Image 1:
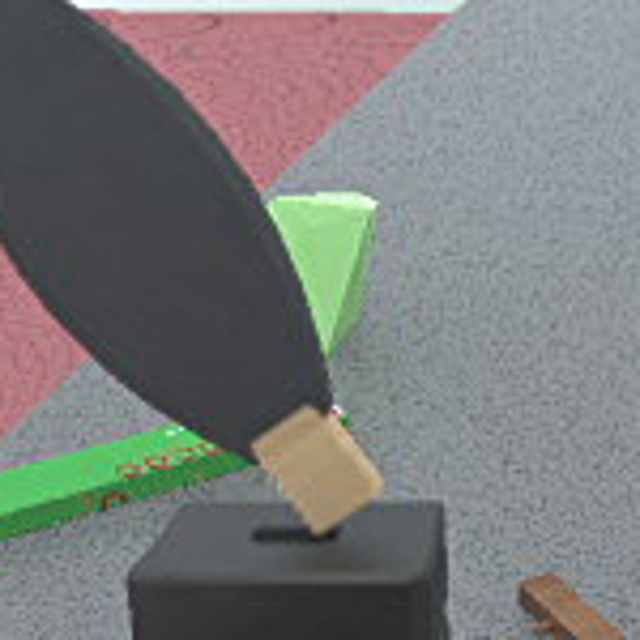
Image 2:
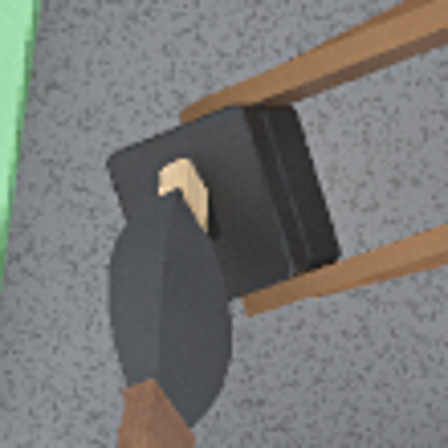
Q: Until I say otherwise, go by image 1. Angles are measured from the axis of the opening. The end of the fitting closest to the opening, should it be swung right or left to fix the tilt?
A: It should be swung left.

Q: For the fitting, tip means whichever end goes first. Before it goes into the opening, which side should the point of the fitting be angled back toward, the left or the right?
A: It should be angled back toward the left.

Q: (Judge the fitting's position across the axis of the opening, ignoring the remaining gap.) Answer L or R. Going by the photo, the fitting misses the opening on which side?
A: R

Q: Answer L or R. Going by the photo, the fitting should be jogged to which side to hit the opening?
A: L

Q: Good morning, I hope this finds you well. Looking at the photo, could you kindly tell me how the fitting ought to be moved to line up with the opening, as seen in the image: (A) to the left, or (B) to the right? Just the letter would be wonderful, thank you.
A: A

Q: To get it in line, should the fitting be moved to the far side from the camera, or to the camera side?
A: To the far side from the camera, 1.1 mm.

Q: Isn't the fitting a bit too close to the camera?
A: Yes
